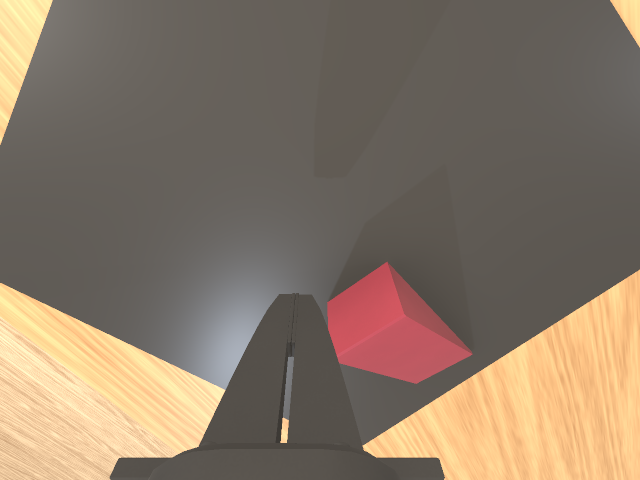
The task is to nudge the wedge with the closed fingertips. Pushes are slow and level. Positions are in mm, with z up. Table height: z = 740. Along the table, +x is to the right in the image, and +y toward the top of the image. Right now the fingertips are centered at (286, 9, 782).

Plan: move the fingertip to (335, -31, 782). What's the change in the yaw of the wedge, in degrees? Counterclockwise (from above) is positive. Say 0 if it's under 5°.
0

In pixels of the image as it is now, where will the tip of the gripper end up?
(384, 353)

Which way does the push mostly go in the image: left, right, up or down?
right

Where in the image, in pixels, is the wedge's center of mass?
(394, 332)
